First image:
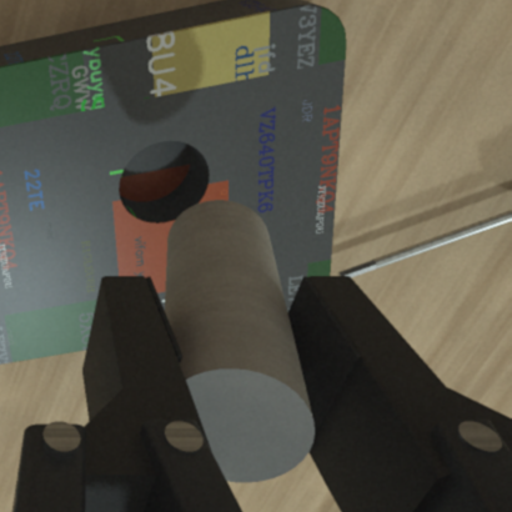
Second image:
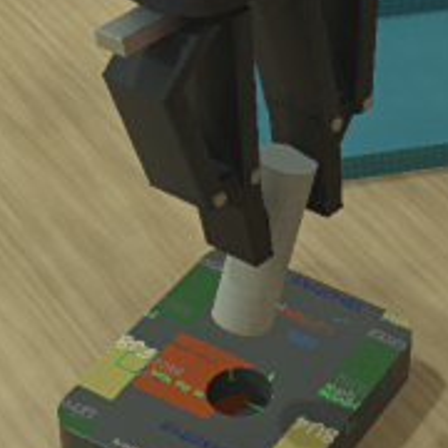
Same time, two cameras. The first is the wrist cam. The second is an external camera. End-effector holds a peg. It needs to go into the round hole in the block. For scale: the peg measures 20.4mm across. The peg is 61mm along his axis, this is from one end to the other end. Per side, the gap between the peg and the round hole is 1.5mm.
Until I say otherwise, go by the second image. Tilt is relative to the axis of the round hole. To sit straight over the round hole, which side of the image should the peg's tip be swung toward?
Right
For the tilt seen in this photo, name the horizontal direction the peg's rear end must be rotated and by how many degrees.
Left, 14°
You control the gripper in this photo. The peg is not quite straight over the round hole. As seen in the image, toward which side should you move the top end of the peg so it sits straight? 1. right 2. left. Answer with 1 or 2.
2
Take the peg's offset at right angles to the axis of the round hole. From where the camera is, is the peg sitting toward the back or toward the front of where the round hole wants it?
front
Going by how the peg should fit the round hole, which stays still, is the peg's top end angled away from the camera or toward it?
The top end is angled 13 degrees away from the camera.
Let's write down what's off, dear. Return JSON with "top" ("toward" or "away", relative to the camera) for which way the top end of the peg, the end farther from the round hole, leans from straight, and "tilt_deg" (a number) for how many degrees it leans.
{"top": "away", "tilt_deg": 13}
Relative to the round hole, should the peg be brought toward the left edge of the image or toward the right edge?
It should be brought toward the left edge.
